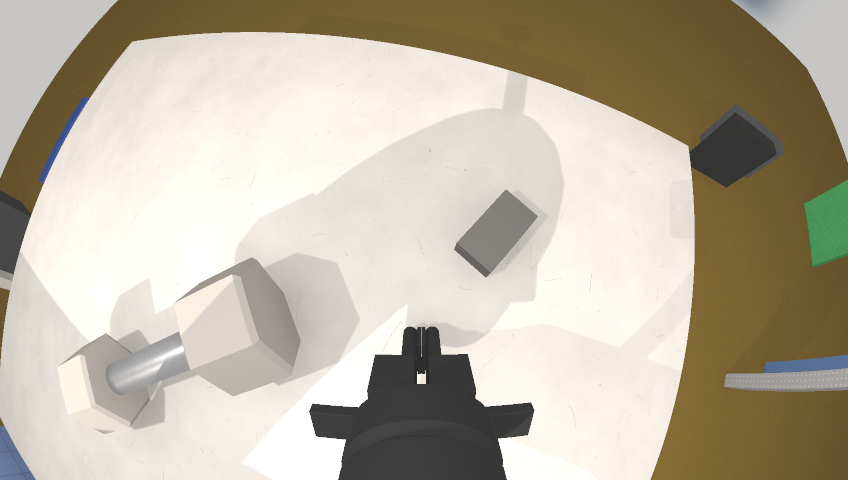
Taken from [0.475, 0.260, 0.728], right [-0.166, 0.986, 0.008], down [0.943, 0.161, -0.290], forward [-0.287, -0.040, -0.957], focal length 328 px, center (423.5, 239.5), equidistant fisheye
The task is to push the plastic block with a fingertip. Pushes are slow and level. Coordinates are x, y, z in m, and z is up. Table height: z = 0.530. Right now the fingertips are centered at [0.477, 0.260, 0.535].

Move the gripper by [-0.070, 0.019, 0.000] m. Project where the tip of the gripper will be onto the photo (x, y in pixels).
[469, 232]

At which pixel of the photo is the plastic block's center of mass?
[496, 233]

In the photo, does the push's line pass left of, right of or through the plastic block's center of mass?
Left of it

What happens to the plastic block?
It slides, and turns clockwise by about 30° (seen from above).
